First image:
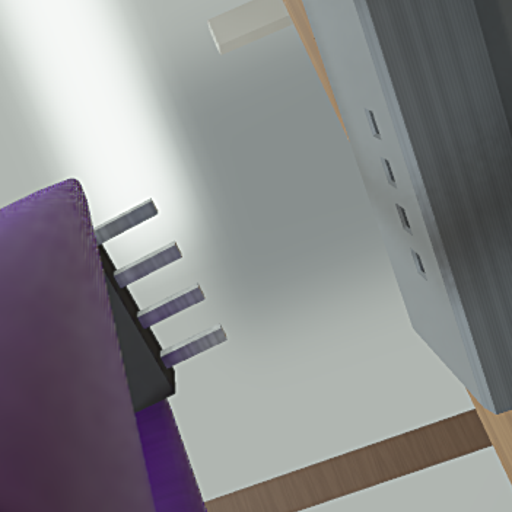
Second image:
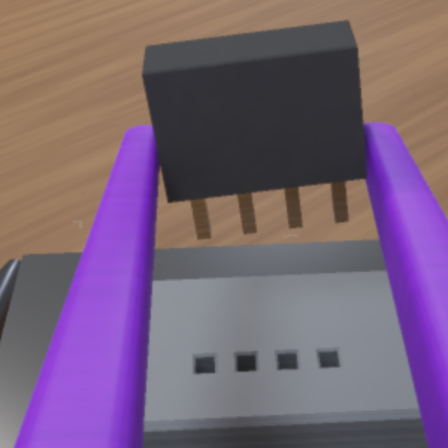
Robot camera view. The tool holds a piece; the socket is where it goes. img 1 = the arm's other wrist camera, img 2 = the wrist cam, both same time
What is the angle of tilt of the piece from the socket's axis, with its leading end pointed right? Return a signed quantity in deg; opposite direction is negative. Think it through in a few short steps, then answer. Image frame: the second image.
Leading end at [272, 226]
30 mm back along its center line: [252, 79]
If it were straight, that would be at [272, 80]
The difference has a component of 19.6 px left
At about 6.3 px/mm, that's 19.6 / 6.3 = 3.1 mm
Its tail end leans asin(3.1 / 30) = 6° that way, so its leading end points right
=> 6
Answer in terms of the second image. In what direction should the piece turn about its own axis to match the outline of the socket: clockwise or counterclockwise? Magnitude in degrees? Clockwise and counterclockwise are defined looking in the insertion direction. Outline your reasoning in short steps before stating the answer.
Across its leading end, its midline runs from [197, 235] to [347, 217]
Matched to the socket, that would run from [197, 235] to [347, 217]
So it's rolled about 0°
=> 0°
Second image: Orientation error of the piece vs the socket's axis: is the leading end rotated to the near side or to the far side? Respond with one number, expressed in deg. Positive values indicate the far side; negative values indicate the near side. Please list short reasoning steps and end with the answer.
Leading end at [272, 226]
30 mm back along its center line: [252, 79]
If it were straight, that would be at [272, 80]
The difference has a component of 1.8 px to the far side
At about 3.4 px/mm, that's 1.8 / 3.4 = 0.5 mm
Its tail end leans asin(0.5 / 30) = 1° that way, so its leading end points to the near side
=> -1
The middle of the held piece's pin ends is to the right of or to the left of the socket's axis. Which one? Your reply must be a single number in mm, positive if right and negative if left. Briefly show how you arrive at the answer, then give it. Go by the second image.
Leading end at [272, 226], socket at [267, 360]
Gap along the axis ≈ 33.8 mm
Pushed straight in, it lands at [273, 361]
Its miss has a component of 5.9 px right
Scale that way ≈ 5.2 px/mm
Offset = 5.9 / 5.2 = 1.1 mm
=> 1.1
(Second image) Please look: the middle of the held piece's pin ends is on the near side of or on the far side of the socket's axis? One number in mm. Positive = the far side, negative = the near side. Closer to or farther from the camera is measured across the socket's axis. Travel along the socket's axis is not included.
-0.2
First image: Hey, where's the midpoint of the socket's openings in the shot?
[396, 196]
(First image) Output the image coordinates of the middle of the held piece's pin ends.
[189, 270]
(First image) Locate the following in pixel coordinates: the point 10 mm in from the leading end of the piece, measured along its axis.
[135, 297]
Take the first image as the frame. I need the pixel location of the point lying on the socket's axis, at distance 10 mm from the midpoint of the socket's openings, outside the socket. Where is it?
[334, 220]
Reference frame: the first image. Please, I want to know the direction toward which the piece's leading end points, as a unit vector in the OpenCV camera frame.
[0.87, -0.44, -0.20]
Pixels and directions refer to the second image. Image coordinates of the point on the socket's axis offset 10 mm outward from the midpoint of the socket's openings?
[266, 323]
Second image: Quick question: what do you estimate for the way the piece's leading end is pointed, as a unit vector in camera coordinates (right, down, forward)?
[0.12, 0.89, 0.43]
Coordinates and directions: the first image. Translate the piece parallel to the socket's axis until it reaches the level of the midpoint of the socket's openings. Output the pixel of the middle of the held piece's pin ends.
[394, 189]
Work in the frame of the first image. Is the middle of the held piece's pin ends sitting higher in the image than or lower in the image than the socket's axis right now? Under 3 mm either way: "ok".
ok
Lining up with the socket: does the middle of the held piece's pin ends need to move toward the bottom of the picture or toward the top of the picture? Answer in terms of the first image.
Down
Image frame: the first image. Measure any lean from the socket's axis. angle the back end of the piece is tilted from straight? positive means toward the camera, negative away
-3°
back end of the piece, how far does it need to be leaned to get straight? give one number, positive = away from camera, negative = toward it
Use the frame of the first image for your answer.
-3°
